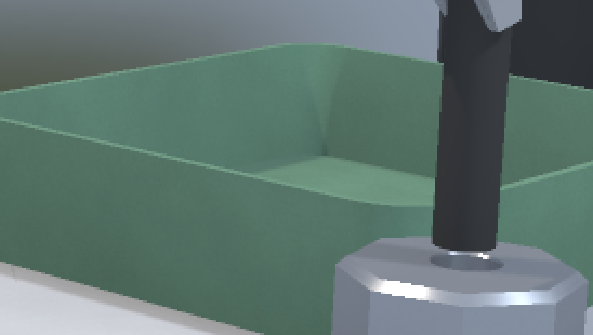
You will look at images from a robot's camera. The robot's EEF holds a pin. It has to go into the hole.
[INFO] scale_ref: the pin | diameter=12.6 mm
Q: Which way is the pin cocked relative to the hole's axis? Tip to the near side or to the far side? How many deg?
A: 0°
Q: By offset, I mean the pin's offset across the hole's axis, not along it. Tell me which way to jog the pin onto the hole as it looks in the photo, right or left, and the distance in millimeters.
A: Right, 0.8 millimeters
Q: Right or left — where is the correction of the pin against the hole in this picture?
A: Right
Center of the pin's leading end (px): [463, 243]
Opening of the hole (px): [466, 261]
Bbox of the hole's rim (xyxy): [431, 252, 501, 270]
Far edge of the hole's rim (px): [467, 253]
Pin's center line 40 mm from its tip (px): [477, 41]
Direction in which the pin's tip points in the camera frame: [-0.04, 0.98, 0.20]
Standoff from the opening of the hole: 3.7 mm
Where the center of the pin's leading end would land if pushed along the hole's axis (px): [462, 262]
